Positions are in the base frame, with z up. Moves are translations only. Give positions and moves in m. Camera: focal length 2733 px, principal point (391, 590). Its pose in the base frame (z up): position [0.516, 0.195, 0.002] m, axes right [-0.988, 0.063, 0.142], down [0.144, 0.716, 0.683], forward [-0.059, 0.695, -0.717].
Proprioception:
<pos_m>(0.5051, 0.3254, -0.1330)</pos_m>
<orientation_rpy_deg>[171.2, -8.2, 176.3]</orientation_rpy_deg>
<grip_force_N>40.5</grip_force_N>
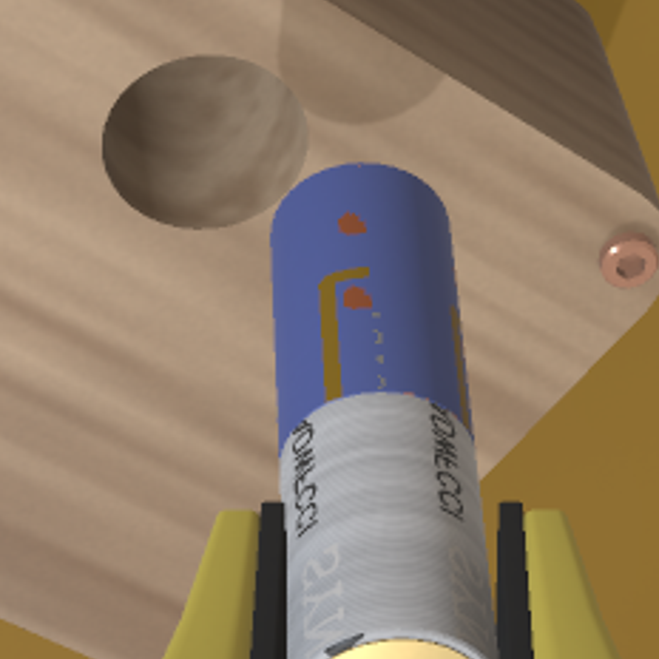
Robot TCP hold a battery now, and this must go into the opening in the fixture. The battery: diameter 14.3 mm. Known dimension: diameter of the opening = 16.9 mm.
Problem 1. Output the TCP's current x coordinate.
0.5051 m
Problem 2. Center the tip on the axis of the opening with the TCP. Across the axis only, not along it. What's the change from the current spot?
(0.0110, -0.0027, 0.0000)
